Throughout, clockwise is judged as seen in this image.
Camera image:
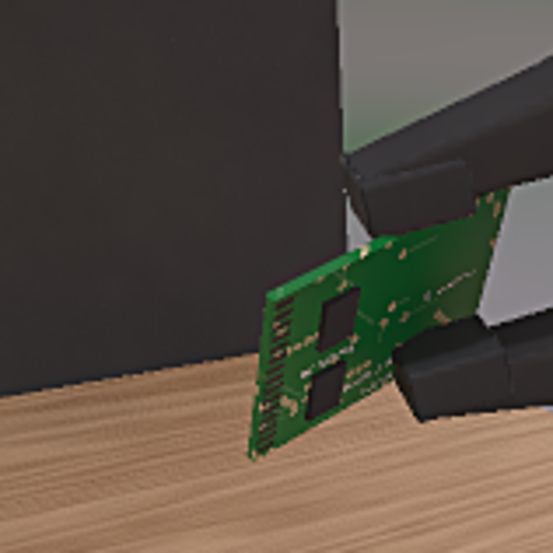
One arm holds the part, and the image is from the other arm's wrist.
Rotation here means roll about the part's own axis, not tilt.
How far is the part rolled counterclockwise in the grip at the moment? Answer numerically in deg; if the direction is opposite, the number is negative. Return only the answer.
-29
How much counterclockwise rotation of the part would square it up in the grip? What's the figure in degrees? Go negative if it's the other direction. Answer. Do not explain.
+29
